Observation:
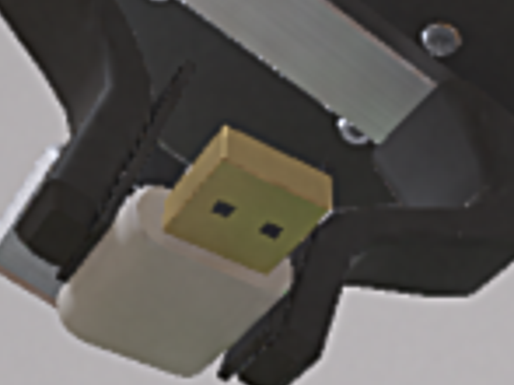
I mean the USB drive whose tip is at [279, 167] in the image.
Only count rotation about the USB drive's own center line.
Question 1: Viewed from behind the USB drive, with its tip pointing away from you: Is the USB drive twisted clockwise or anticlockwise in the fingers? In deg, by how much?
14 degrees clockwise
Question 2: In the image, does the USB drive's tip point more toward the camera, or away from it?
Toward
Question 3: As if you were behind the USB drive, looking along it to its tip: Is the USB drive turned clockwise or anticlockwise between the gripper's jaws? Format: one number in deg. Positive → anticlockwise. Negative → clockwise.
-14
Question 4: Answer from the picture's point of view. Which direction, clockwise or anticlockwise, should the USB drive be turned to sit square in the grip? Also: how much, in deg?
14 degrees clockwise
